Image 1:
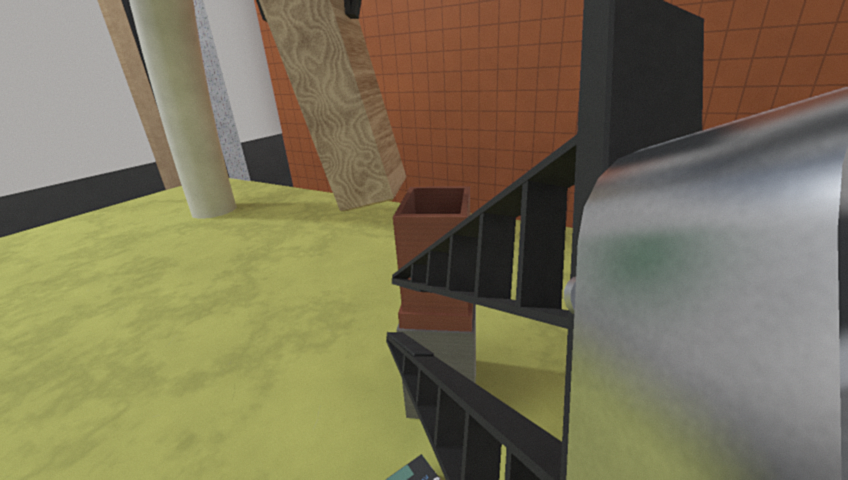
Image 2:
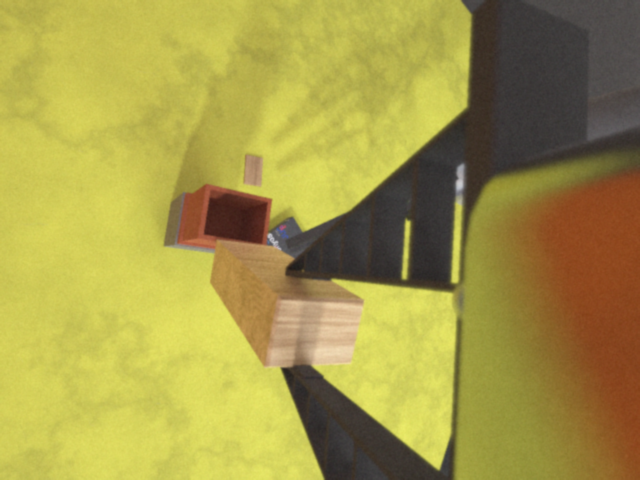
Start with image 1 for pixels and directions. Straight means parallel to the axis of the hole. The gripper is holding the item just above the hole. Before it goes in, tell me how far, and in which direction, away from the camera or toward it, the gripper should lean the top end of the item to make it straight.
3.8 degrees, toward the camera
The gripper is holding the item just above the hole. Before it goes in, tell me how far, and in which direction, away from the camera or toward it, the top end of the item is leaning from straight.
3.8 degrees, away from the camera
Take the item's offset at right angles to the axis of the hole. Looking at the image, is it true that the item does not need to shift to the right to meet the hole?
No
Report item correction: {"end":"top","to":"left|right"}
{"end":"top","to":"right"}
